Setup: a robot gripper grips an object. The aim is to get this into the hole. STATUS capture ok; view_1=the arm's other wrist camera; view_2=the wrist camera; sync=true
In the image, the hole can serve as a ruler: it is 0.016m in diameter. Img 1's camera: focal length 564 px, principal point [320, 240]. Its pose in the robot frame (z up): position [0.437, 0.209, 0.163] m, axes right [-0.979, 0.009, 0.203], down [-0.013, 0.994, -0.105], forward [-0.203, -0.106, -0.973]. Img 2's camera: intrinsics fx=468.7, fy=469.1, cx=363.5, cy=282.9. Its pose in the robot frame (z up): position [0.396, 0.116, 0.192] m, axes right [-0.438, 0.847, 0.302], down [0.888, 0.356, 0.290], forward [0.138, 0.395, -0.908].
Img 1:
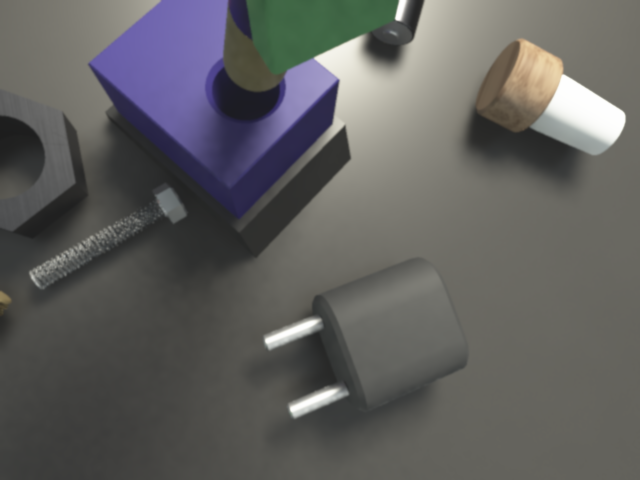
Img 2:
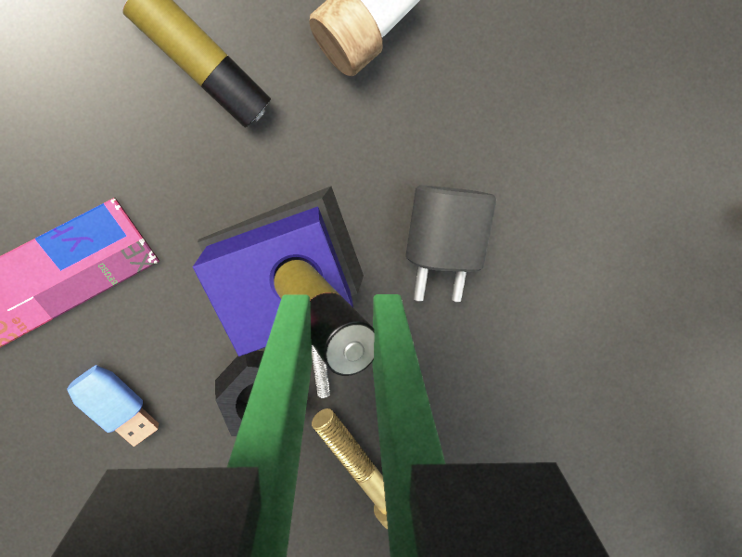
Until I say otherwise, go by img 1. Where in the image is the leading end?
[256, 59]
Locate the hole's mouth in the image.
[245, 86]
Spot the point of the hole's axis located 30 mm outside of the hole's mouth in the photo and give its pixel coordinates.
[232, 2]
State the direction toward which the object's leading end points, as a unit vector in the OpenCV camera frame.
[-0.20, -0.01, 0.98]
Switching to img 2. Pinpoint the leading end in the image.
[295, 280]
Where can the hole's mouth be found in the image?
[296, 280]
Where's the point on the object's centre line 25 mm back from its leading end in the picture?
[319, 309]
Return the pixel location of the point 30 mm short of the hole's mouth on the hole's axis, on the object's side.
[293, 317]
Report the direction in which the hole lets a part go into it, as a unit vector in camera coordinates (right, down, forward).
[-0.11, -0.37, 0.92]
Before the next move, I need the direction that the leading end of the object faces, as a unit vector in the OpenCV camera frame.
[-0.40, -0.33, 0.86]
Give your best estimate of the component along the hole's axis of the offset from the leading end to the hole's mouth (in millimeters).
9.0
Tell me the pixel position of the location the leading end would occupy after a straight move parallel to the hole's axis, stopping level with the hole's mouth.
[296, 271]
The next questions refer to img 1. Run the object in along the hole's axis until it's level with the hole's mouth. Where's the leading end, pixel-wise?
[258, 80]
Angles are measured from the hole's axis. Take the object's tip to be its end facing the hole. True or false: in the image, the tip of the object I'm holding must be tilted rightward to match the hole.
True
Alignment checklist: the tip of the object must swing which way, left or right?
right
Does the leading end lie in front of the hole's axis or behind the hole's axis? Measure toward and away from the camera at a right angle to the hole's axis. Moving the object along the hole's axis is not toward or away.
Behind
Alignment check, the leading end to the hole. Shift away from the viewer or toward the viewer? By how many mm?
1.2 mm toward
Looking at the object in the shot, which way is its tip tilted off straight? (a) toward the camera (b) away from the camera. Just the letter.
b
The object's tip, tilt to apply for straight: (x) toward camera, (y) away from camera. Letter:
x
